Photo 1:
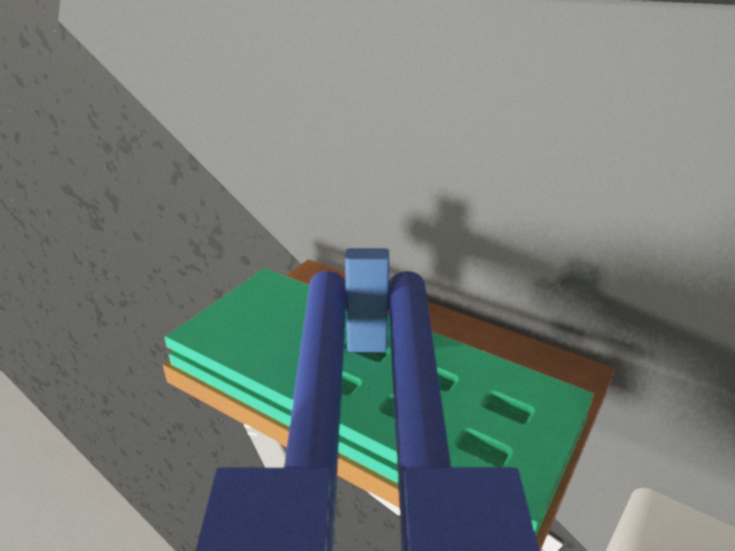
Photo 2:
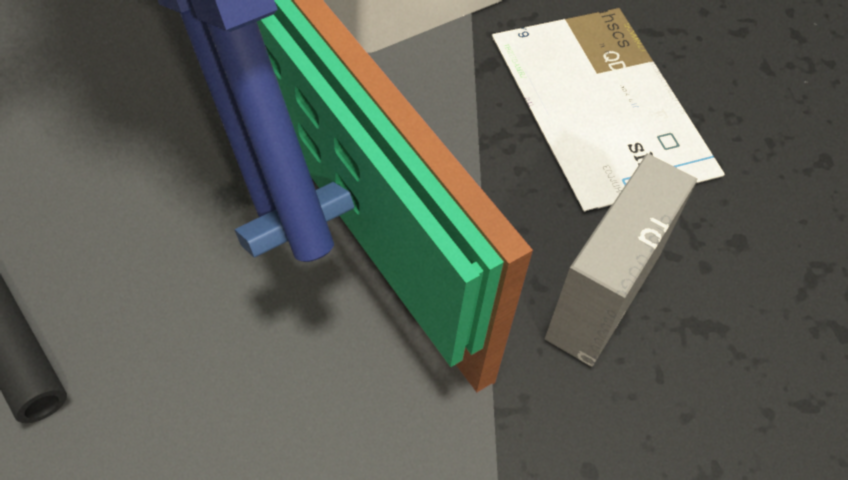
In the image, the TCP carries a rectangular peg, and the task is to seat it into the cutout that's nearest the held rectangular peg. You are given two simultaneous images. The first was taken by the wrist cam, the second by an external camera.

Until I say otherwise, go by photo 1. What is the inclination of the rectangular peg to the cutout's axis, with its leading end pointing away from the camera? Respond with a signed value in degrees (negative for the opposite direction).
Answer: 0
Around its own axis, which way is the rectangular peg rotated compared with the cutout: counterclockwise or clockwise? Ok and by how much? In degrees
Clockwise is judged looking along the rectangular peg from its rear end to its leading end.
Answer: 33 degrees counterclockwise
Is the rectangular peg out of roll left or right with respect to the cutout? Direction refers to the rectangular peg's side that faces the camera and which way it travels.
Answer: right
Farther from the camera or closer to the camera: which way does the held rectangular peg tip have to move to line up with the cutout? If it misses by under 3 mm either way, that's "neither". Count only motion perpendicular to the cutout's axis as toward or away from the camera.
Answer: neither
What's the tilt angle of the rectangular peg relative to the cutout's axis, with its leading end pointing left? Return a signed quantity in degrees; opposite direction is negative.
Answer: 0
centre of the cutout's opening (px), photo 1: (367, 348)
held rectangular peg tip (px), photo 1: (367, 345)
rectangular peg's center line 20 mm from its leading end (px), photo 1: (367, 287)
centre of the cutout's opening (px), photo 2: (347, 193)
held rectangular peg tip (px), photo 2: (343, 195)
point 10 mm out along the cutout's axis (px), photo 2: (316, 208)
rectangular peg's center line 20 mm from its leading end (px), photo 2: (279, 226)
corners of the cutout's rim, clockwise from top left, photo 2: (336, 172), (358, 201), (358, 214), (336, 185)
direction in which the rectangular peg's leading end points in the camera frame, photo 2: [0.83, -0.44, 0.34]
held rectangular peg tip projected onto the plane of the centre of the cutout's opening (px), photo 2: (347, 193)
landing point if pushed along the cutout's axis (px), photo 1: (367, 348)
